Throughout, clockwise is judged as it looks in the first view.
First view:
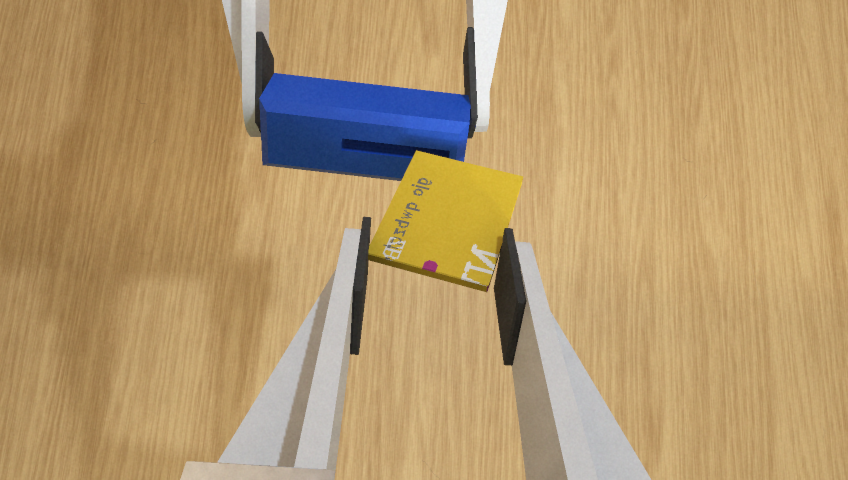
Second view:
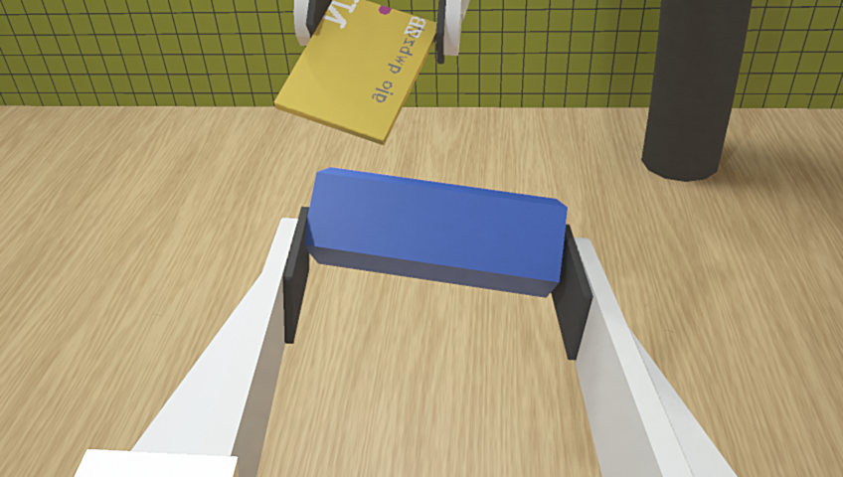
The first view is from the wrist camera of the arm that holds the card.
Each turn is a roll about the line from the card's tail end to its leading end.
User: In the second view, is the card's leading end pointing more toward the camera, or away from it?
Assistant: toward
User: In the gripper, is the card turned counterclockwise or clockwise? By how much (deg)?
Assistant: 2° counterclockwise
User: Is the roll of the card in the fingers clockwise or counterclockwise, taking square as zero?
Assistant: counterclockwise
